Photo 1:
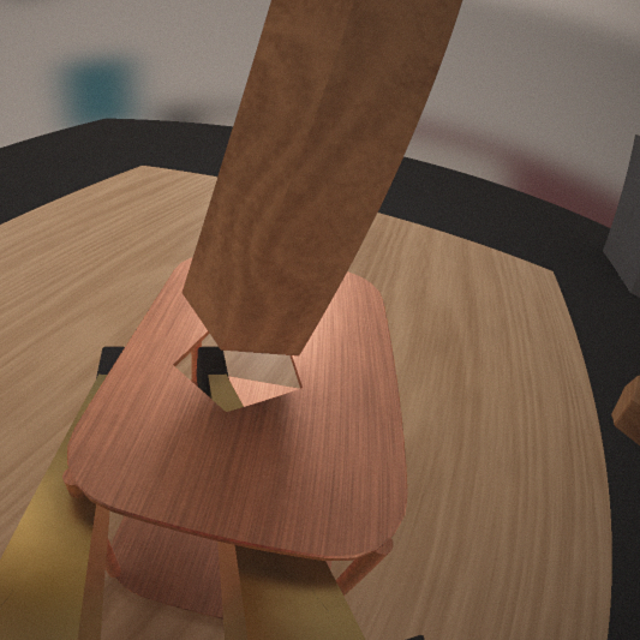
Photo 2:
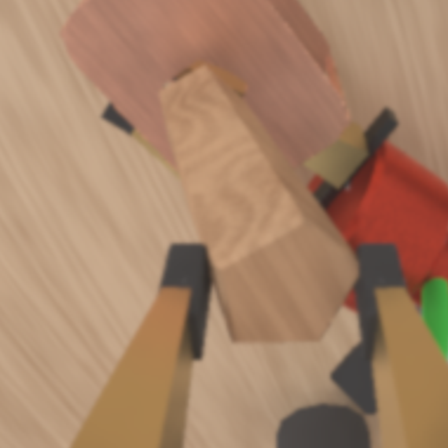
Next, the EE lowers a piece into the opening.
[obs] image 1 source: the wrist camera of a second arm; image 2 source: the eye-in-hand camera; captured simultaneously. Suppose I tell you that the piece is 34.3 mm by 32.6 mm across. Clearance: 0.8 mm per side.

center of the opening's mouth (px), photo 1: x=240, y=362
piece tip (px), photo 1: x=245, y=316
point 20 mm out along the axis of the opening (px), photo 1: x=246, y=302
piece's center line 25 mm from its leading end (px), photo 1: x=280, y=236
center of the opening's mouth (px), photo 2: x=205, y=97
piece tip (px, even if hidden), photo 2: x=198, y=107
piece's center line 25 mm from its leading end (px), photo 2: x=208, y=127
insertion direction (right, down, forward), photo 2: [-0.04, -0.57, 0.82]
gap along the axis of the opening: 13.6 mm
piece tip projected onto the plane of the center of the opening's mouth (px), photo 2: x=201, y=92
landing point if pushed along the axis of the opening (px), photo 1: x=242, y=355
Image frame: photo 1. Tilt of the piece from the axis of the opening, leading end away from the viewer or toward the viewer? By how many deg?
1 deg away
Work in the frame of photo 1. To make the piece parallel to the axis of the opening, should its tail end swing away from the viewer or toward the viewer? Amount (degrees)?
1 deg away
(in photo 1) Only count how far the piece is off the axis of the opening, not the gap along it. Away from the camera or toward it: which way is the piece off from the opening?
away
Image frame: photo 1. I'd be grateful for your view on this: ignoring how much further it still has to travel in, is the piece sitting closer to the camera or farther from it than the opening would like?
farther
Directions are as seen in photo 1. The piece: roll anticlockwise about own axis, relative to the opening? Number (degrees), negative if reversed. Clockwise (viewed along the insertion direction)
-11
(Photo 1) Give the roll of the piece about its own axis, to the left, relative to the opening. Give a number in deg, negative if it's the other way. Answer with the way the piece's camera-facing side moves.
11
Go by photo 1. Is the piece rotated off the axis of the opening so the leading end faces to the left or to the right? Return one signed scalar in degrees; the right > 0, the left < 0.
-16
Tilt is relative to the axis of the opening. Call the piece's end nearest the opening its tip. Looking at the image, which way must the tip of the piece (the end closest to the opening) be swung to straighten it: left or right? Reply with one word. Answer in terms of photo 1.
right
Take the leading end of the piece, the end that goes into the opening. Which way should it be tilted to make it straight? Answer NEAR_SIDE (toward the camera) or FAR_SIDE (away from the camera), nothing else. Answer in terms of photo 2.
NEAR_SIDE
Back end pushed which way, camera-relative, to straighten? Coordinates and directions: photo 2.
Away from the camera.
